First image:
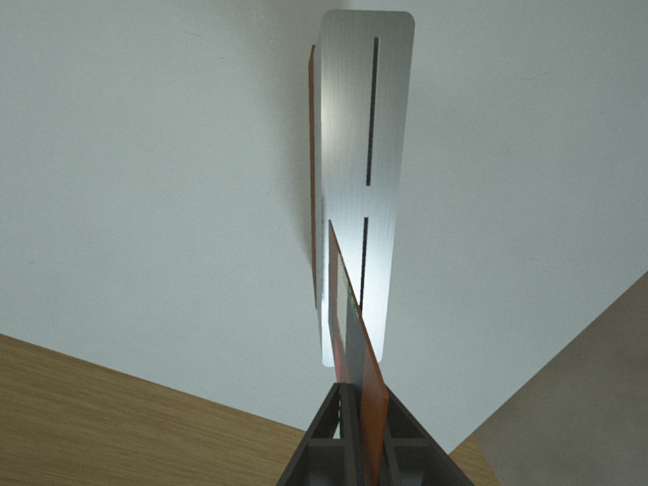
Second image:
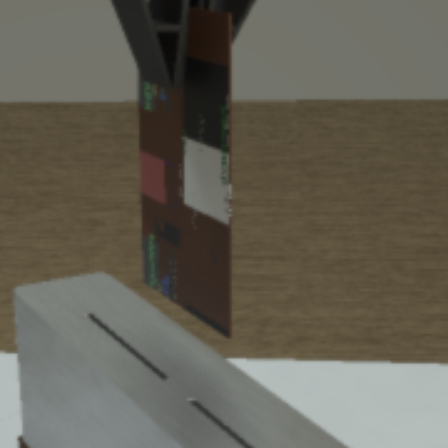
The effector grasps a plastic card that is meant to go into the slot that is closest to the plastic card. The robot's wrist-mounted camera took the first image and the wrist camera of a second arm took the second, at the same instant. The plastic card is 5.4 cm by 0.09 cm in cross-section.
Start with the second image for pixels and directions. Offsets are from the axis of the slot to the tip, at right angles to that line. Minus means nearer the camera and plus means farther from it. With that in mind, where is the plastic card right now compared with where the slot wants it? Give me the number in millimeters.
+5 mm

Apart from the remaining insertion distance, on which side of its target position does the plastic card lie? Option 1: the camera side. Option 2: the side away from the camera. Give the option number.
2

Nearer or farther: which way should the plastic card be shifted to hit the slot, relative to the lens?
Nearer

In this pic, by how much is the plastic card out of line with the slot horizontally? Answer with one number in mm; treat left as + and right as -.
-18 mm
